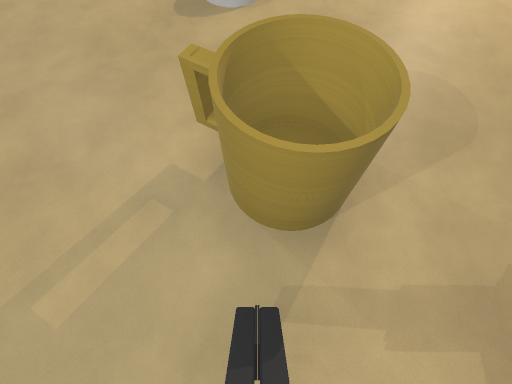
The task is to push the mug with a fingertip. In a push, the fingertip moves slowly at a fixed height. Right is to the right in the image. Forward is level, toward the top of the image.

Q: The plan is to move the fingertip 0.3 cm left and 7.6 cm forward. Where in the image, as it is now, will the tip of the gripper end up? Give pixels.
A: [252, 185]

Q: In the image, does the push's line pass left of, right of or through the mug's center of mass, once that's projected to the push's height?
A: Left of it

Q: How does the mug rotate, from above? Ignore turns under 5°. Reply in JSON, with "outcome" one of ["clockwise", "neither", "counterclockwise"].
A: {"outcome": "clockwise"}
